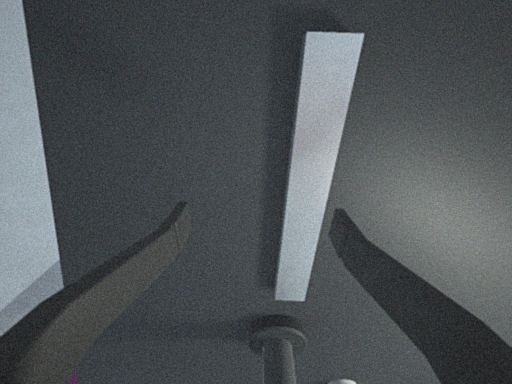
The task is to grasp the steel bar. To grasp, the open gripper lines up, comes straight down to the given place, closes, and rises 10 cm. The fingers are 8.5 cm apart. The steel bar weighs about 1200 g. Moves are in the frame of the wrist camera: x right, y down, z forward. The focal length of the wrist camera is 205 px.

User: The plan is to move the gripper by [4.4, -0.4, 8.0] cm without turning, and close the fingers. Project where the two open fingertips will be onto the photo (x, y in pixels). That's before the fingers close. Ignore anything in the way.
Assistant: [260, 202] and [346, 206]

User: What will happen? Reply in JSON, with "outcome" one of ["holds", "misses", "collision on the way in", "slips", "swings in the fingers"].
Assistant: {"outcome": "holds"}
